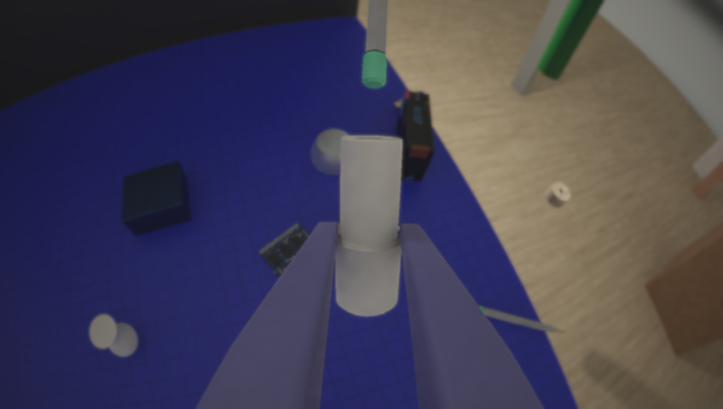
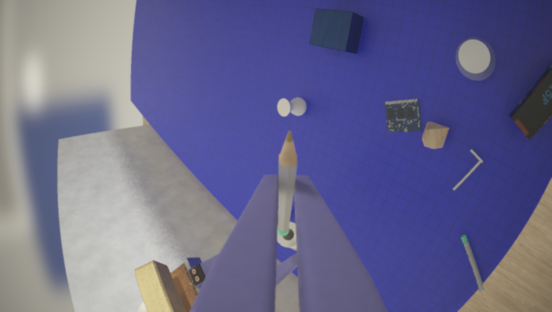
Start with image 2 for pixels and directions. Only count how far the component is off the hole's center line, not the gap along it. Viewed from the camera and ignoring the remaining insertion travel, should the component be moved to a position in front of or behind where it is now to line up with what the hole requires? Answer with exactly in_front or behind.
behind
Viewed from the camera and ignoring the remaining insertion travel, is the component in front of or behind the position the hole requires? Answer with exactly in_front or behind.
in_front
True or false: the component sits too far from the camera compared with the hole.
False
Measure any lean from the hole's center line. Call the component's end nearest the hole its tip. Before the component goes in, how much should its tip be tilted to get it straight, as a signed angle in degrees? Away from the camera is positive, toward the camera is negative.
-14°
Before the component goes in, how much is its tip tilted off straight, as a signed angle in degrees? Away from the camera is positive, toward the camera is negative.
+14°
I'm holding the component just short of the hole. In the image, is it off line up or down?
up
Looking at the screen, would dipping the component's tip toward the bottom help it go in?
No
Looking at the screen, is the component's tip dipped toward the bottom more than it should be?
Yes
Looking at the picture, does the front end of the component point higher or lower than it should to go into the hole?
lower
